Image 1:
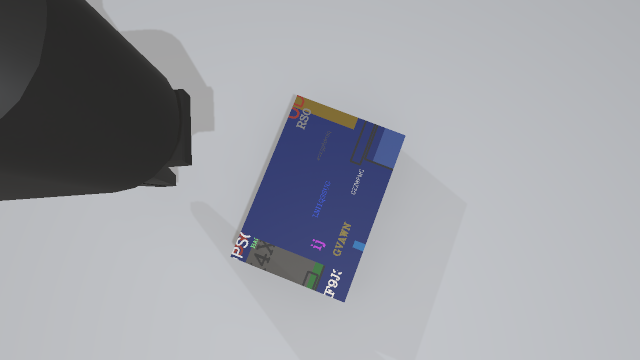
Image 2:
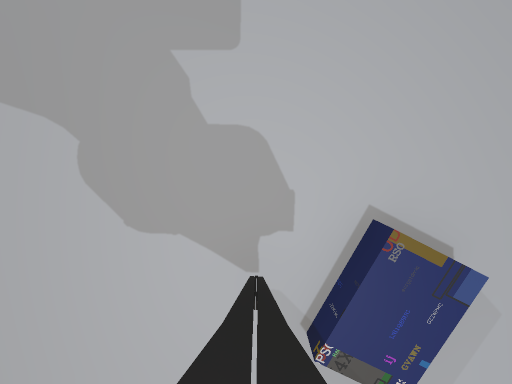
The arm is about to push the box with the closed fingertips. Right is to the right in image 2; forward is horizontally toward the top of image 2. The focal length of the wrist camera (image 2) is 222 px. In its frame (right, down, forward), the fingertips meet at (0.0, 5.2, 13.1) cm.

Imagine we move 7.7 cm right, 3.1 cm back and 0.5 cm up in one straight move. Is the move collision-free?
No

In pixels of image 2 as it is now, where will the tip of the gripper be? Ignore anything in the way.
(389, 335)
